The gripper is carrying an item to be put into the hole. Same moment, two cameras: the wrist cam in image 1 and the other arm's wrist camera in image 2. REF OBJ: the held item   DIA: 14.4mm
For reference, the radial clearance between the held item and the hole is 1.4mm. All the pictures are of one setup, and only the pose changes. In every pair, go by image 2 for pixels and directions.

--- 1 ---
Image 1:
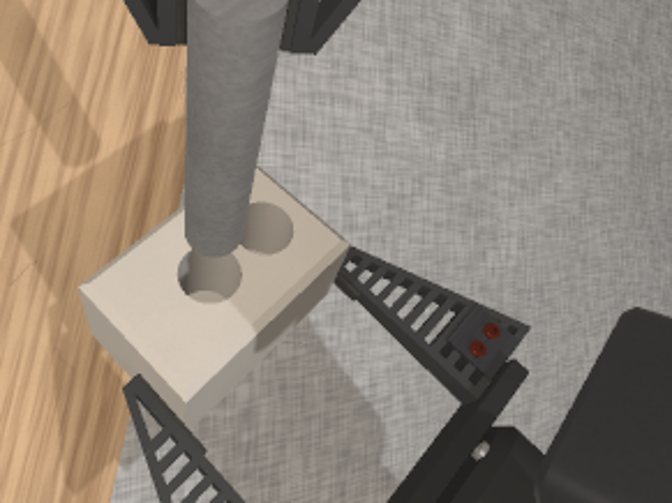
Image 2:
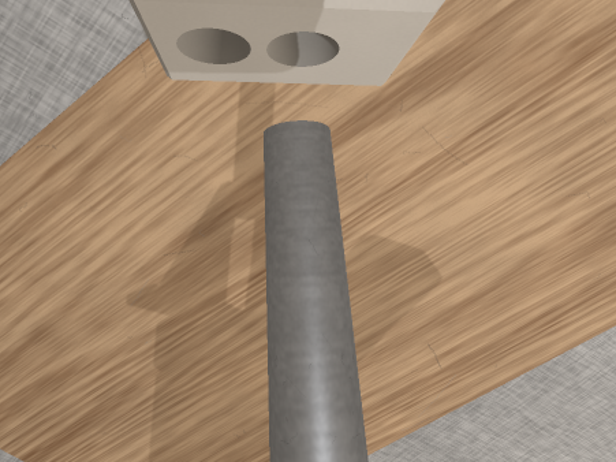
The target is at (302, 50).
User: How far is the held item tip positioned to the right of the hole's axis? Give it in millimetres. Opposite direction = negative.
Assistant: -1.7

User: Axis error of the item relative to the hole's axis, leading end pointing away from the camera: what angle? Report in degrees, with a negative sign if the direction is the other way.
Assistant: +2

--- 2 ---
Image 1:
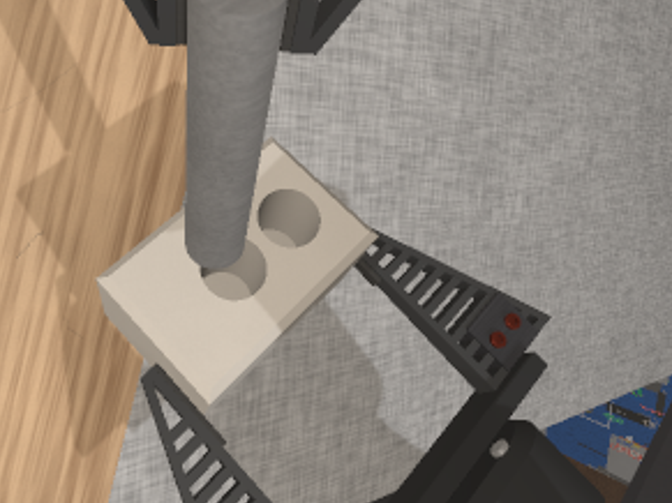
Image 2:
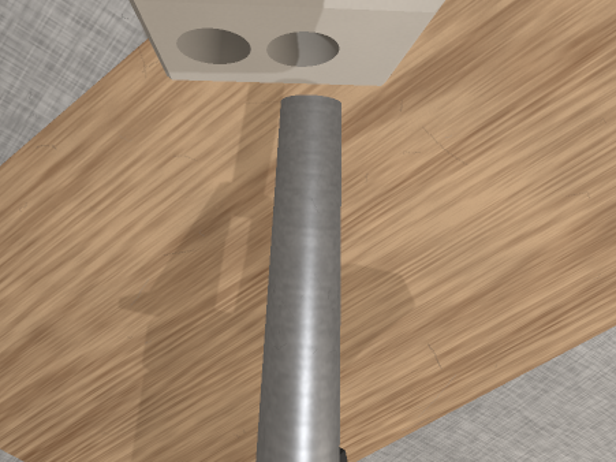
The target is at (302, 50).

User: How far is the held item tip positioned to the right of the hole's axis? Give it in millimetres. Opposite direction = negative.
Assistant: +1.6

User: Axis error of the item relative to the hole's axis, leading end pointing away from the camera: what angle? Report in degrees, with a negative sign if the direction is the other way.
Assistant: -6

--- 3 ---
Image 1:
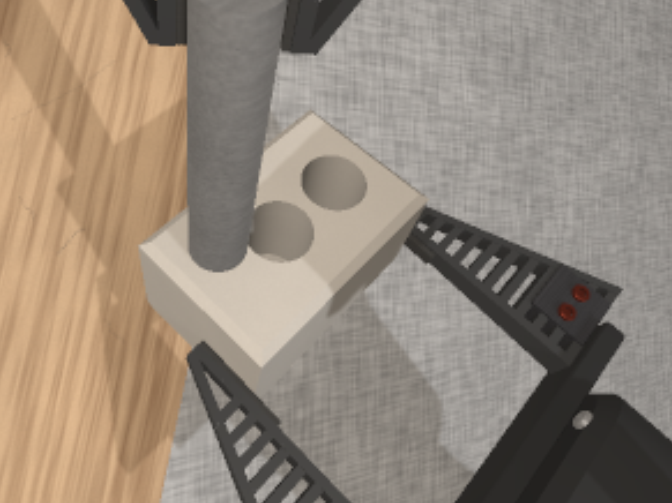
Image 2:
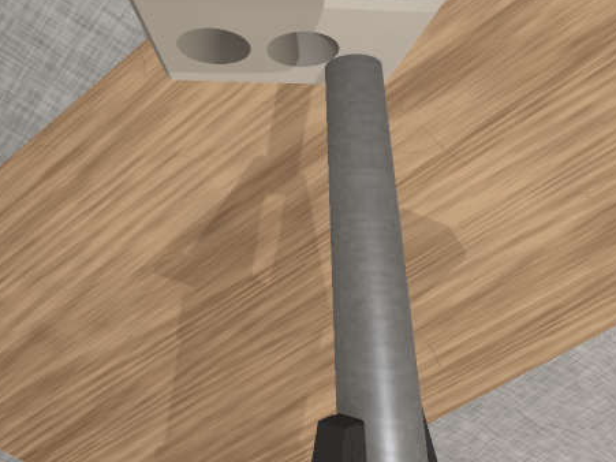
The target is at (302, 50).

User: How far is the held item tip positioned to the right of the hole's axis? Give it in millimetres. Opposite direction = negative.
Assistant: +12.1

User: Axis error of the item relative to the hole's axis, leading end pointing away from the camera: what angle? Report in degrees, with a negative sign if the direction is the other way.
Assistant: 0
